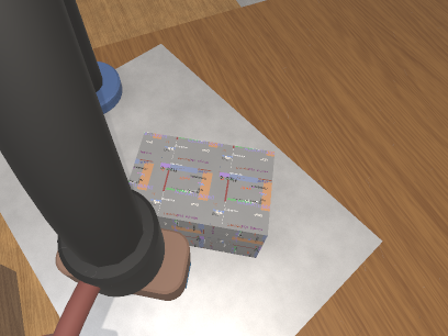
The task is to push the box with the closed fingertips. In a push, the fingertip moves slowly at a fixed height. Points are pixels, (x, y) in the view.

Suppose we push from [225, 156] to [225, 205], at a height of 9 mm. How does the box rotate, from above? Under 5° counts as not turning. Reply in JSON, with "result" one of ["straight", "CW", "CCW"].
{"result": "CW"}
